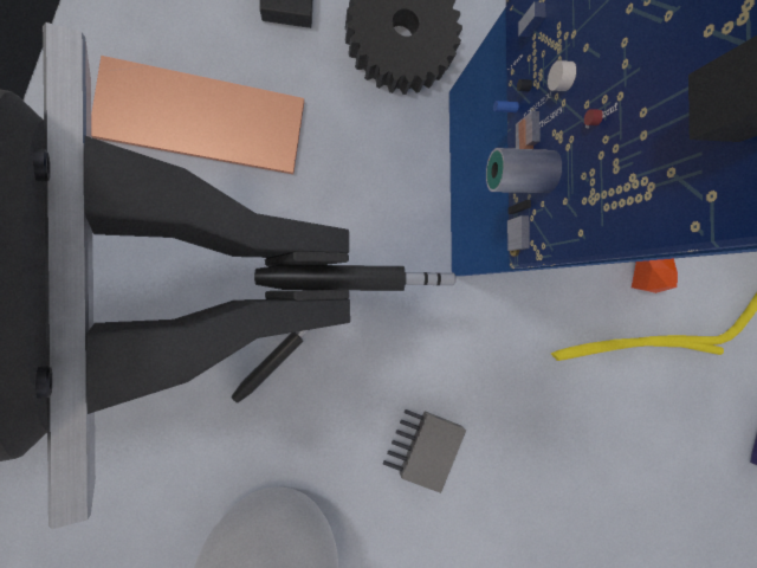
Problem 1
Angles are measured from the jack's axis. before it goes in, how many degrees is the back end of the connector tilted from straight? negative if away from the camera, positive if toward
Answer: -4°
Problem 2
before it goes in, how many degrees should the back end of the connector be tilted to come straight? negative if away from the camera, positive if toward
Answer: +4°
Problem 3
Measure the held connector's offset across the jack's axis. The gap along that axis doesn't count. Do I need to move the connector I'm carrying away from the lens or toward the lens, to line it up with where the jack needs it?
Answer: I need to move it toward the lens.
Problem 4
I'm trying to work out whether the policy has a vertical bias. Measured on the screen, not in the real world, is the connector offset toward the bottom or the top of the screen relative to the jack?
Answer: Bottom
